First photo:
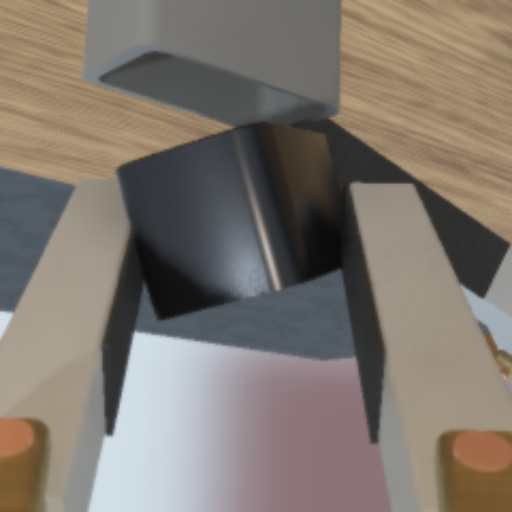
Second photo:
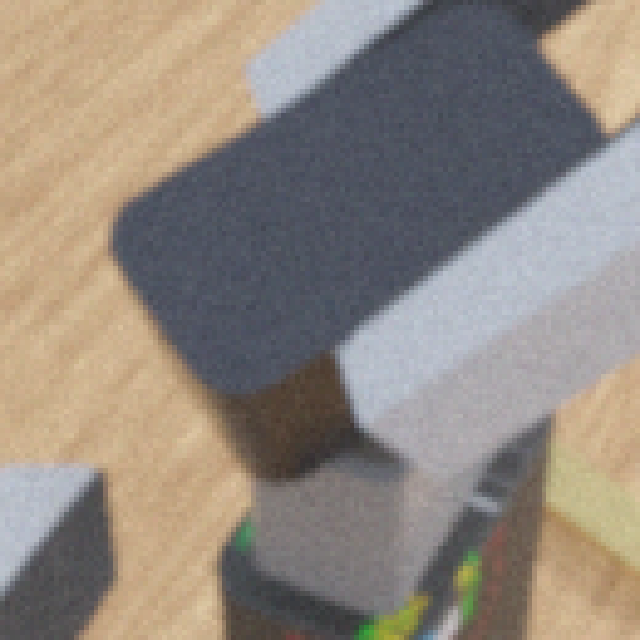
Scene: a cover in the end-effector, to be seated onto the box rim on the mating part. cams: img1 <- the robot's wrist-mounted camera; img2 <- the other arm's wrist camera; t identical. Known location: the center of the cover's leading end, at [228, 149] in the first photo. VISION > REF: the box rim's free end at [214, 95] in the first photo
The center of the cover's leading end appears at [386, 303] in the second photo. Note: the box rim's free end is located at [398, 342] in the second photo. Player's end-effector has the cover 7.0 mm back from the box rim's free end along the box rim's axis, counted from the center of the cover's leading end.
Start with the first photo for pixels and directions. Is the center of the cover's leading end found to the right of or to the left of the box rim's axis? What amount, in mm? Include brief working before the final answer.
Leading end at [228, 149], box rim at [214, 95]
Gap along the axis ≈ 7.0 mm
Pushed straight on, it lands at [230, 100]
Its miss has a component of 15.7 px to the right
Scale that way ≈ 7.44 px/mm
Offset = 15.7 / 7.44 = 2.1 mm
So: 2.1 mm right
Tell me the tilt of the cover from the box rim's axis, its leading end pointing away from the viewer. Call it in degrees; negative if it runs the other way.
-11
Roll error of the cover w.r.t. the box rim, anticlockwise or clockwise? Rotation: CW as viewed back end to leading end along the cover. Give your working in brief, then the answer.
Across its leading end, its midline runs from [159, 171] to [300, 127]
Matched to the box rim, that would run from [182, 168] to [278, 128]
So it's rolled about 32° clockwise
So: clockwise
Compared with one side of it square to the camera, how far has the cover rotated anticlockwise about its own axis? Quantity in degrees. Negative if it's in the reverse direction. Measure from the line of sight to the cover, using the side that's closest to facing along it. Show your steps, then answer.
Across its leading end, its midline runs from [159, 171] to [300, 127]
Square to the camera, that would run from [154, 170] to [302, 128]
So it's rolled about 16° anticlockwise
So: 16
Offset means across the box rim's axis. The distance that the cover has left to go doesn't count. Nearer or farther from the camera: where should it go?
nearer
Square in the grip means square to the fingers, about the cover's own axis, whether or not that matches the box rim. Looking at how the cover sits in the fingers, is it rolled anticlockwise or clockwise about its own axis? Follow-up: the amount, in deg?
17° anticlockwise
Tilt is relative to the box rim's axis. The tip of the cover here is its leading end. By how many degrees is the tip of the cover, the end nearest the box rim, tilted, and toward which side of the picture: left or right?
18° to the left
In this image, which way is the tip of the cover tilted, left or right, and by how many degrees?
Left, 18 degrees
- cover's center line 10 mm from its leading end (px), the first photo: [248, 221]
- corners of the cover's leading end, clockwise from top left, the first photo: [102, 169], [261, 118], [329, 133], [203, 172]
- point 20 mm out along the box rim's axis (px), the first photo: [208, 240]
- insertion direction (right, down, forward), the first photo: [0.05, -0.97, 0.24]
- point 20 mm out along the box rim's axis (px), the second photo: [402, 171]
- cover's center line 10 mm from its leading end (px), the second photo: [373, 248]
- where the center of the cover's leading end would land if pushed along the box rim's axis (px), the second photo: [385, 359]
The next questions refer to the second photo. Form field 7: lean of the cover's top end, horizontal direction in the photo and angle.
Left, 6°
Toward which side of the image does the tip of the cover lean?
Right
